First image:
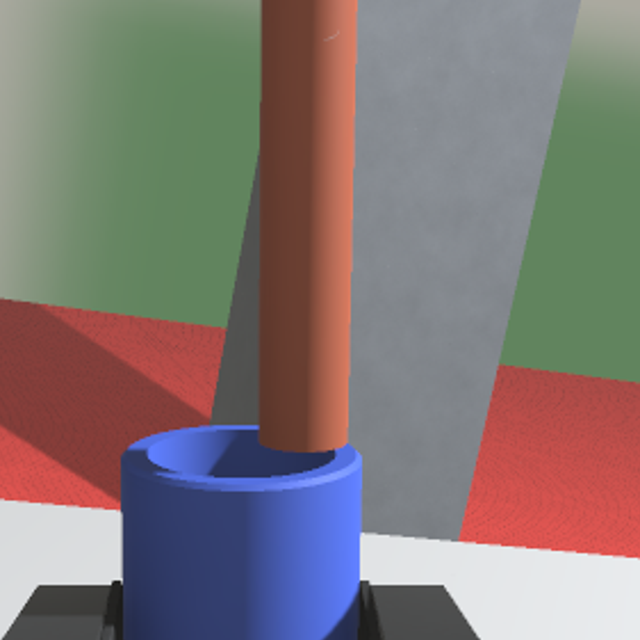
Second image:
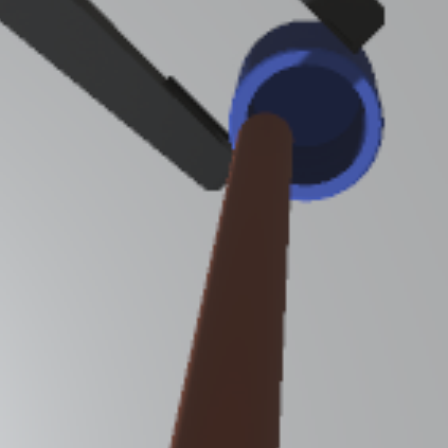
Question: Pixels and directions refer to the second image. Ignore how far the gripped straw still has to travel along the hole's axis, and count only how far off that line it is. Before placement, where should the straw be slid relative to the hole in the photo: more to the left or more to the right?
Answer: It should be slid more to the right.
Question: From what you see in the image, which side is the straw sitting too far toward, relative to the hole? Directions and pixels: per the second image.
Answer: The left
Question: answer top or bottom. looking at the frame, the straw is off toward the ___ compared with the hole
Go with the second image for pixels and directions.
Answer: bottom
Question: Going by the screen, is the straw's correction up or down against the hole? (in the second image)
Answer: The correction is up on the screen.
